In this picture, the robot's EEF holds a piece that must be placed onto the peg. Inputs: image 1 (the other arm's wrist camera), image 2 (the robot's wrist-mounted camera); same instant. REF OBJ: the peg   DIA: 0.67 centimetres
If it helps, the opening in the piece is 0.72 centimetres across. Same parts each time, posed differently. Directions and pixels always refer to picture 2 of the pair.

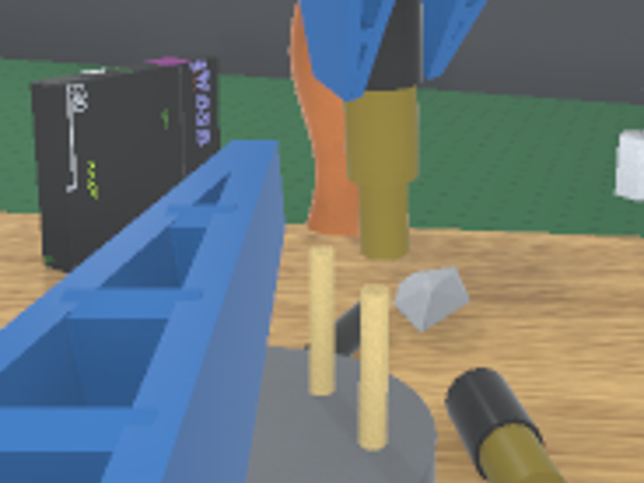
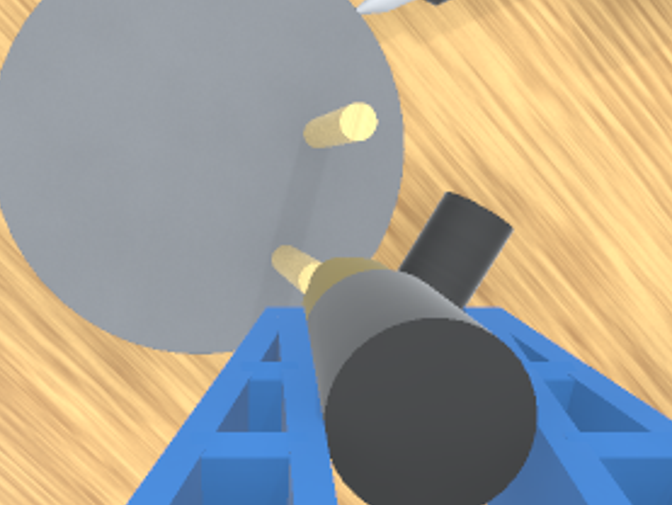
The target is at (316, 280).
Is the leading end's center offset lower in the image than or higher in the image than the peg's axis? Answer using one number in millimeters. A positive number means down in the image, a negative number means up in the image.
0.3
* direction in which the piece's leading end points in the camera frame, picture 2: [0.00, -0.20, 0.98]

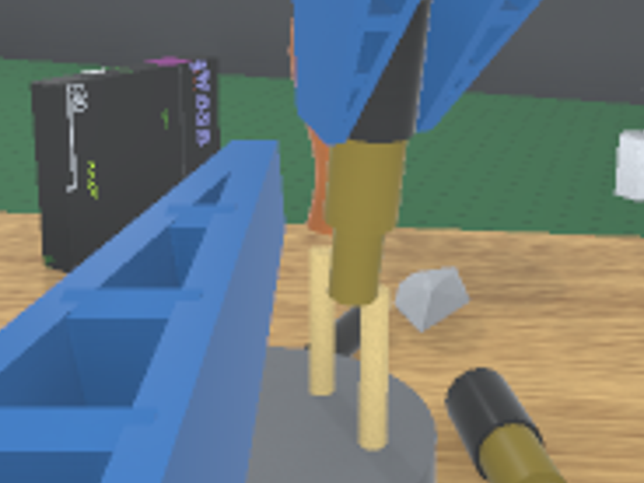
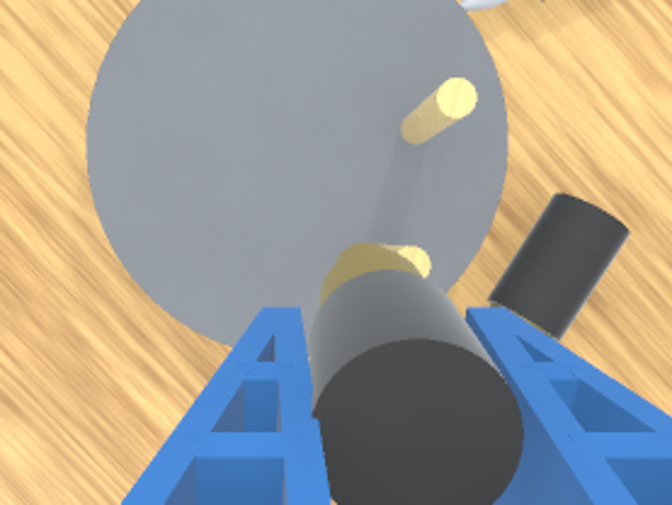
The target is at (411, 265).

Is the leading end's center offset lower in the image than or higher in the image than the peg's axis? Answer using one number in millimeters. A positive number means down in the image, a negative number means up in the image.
1.5
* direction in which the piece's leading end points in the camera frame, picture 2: [0.08, -0.27, 0.96]

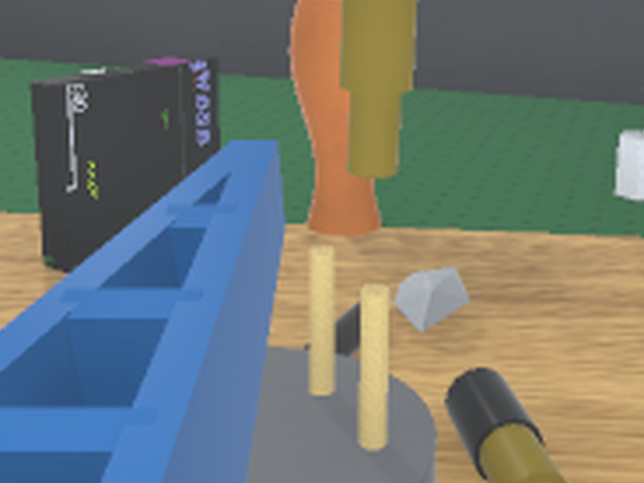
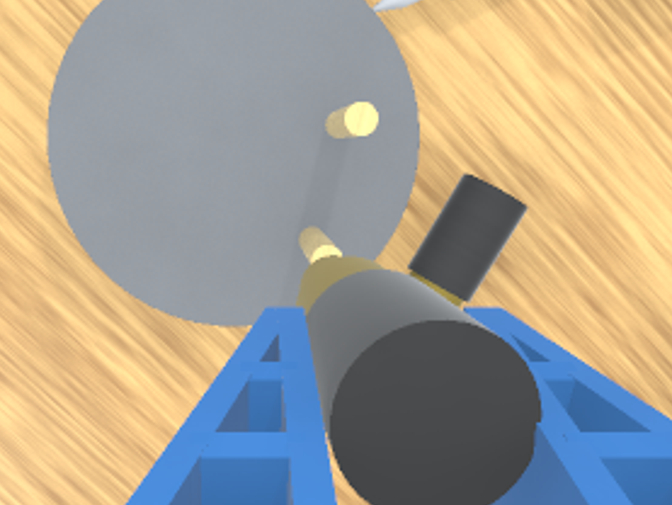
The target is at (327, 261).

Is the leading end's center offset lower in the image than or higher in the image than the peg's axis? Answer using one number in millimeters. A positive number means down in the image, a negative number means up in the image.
0.6
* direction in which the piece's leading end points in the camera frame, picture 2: [-0.03, -0.21, 0.98]

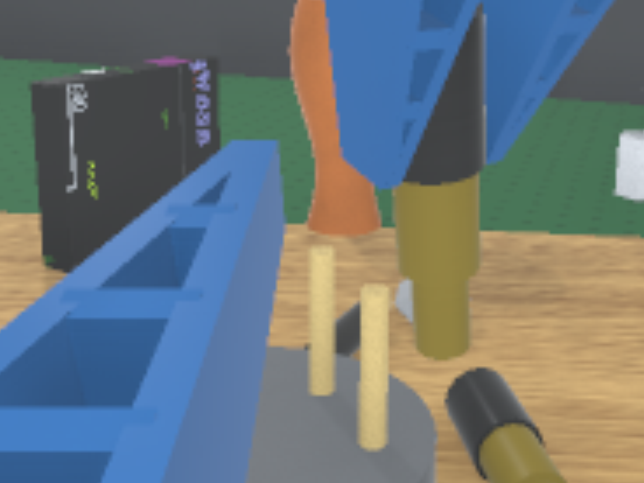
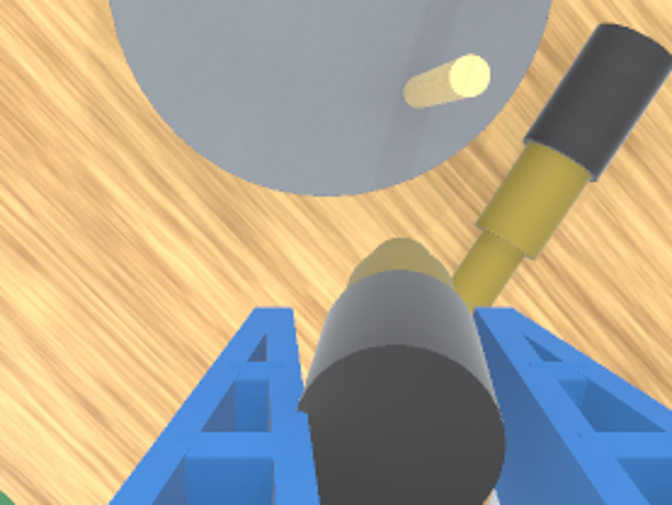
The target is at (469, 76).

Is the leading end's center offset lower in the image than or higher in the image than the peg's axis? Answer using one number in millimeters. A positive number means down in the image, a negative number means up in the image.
31.8
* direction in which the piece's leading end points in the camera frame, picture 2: [0.19, -0.28, 0.94]
